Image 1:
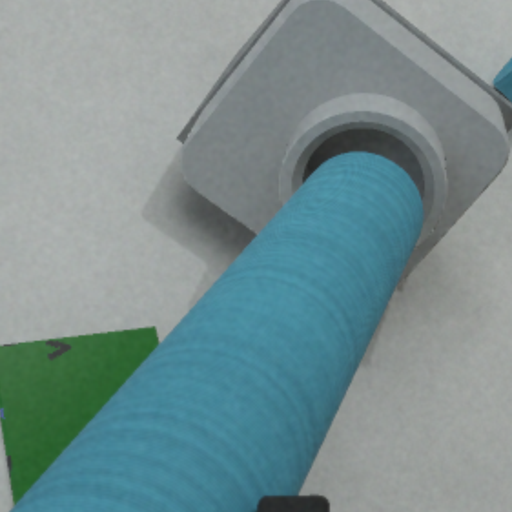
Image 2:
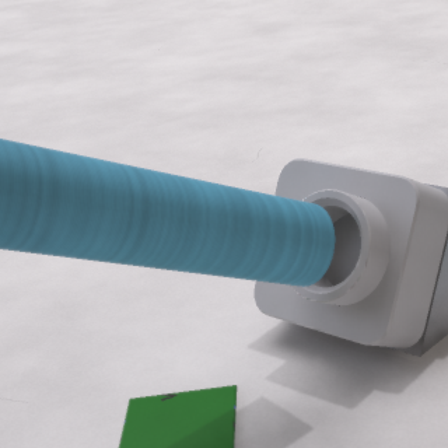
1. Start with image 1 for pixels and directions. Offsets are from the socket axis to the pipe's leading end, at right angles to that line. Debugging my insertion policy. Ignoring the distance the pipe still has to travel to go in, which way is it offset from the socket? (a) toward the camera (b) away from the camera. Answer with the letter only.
b
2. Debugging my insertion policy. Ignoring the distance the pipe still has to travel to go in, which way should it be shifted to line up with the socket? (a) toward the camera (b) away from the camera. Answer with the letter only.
a
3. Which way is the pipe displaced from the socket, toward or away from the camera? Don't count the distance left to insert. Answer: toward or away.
away
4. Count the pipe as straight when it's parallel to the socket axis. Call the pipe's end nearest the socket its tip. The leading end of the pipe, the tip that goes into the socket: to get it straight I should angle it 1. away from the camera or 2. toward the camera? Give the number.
2
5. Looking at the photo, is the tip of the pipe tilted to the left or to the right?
To the right.
